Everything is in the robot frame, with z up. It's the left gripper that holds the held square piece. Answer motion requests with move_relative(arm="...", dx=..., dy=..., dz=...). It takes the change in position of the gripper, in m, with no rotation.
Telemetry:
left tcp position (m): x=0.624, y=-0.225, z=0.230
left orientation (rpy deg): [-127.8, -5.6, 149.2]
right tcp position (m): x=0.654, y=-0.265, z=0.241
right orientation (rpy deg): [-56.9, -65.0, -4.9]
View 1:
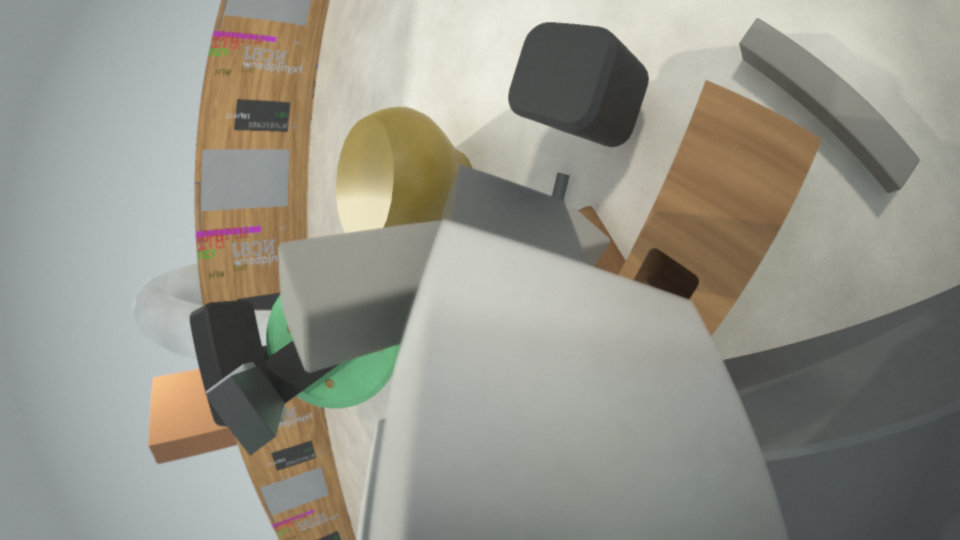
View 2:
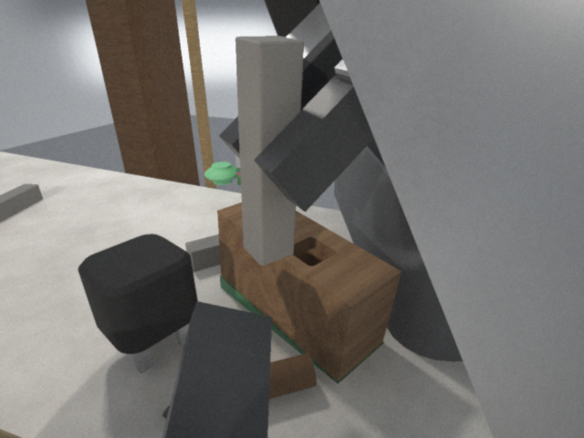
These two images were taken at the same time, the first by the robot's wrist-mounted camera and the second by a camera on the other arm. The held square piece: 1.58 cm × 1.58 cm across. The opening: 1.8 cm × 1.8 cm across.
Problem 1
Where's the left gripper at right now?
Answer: x=0.624, y=-0.225, z=0.230
